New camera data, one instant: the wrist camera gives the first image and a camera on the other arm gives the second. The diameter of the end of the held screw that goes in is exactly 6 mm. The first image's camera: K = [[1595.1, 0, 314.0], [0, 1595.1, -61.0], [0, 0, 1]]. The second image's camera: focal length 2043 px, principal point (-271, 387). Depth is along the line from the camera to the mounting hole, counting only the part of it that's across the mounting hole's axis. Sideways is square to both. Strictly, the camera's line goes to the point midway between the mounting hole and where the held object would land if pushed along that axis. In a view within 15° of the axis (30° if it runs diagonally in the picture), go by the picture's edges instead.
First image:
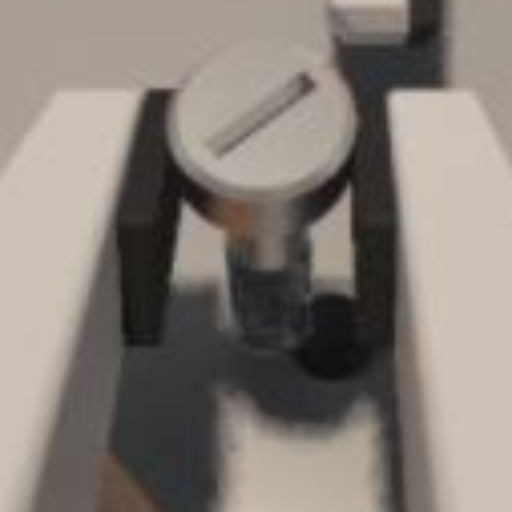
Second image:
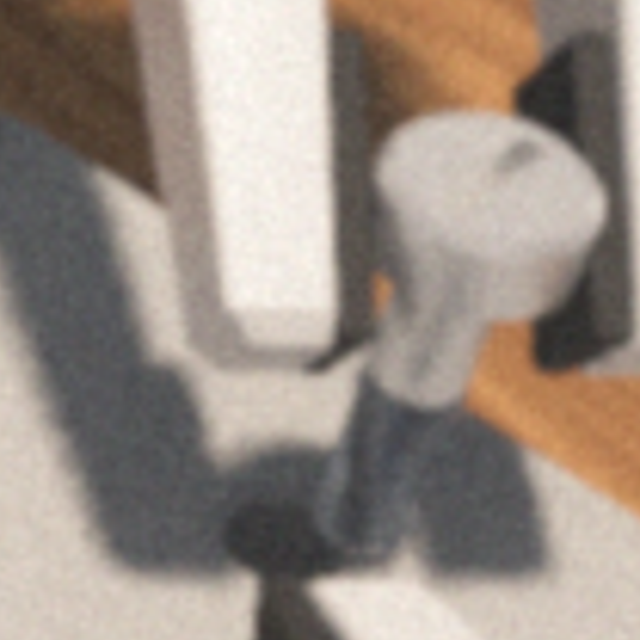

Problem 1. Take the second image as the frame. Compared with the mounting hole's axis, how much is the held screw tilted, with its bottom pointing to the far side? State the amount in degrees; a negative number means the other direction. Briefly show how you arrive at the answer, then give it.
If it were straight, the held screw would be seen about 44° from end-on
It's seen about 42° from end-on
Its upper end leans 44 - 42 = 2° to the near side, so its bottom points to the far side
Answer: 2
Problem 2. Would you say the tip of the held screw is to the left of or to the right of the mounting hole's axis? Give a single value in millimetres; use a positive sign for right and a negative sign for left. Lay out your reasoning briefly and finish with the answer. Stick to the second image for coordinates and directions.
Bottom at (361, 518), mounting hole at (283, 532)
Gap along the axis ≈ 1.5 mm
Pushed straight in, it lands at (355, 534)
Its miss has a component of 69.5 px right
Scale that way ≈ 16.82 px/mm
Offset = 69.5 / 16.82 = 4.1 mm
Answer: 4.1
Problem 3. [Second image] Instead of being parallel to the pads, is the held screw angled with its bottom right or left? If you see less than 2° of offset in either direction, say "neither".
neither
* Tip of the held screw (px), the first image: (271, 320)
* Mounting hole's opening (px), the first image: (332, 330)
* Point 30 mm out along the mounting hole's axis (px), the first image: (337, 125)
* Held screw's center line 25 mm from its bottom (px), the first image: (262, 139)
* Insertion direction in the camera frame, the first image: [0.00, 0.60, 0.80]
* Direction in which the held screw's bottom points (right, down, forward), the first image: [0.00, 0.63, 0.78]
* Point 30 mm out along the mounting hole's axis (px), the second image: (401, 152)
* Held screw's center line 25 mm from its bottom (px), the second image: (476, 218)
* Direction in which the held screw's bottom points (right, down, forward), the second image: [-0.01, 0.68, 0.74]
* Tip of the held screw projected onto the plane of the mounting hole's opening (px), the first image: (272, 329)
